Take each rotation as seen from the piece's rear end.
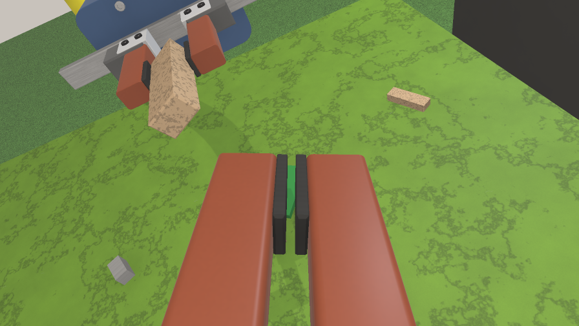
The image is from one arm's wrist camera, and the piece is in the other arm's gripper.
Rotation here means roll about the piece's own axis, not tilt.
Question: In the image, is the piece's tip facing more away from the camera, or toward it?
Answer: toward

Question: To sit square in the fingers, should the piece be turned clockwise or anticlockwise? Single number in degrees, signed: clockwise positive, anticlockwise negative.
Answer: -26

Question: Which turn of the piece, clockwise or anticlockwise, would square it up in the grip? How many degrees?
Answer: anticlockwise, 26 degrees
